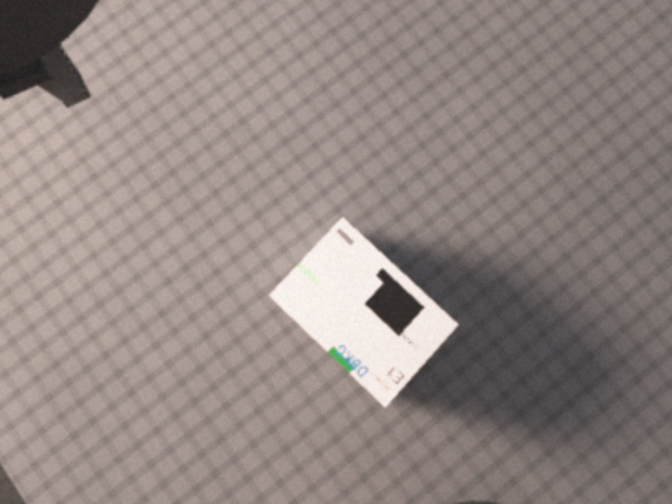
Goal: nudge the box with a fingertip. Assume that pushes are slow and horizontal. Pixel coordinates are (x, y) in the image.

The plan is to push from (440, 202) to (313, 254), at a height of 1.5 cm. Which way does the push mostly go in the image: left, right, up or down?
left

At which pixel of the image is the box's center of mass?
(363, 310)

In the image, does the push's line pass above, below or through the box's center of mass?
Above it

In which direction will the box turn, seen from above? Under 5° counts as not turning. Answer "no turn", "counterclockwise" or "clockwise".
counterclockwise
